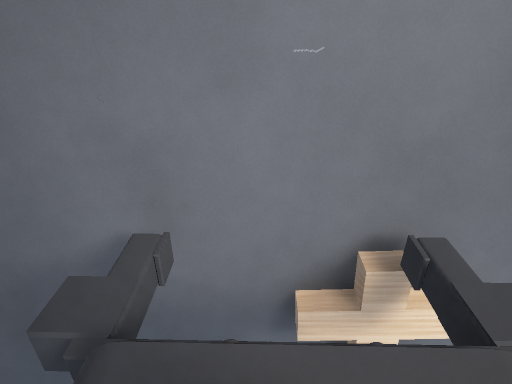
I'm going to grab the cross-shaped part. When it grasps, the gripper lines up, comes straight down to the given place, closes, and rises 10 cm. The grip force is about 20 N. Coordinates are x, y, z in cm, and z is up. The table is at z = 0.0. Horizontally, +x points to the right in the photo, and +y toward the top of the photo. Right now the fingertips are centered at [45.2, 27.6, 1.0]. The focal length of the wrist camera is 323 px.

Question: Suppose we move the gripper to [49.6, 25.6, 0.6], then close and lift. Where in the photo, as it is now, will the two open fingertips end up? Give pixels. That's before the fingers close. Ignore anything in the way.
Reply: [280, 278] and [492, 281]

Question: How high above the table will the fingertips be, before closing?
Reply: 0.6 cm

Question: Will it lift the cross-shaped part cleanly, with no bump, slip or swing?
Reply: Yes

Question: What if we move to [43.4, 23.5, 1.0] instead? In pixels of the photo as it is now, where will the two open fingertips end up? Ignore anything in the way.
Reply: [145, 316] and [345, 320]
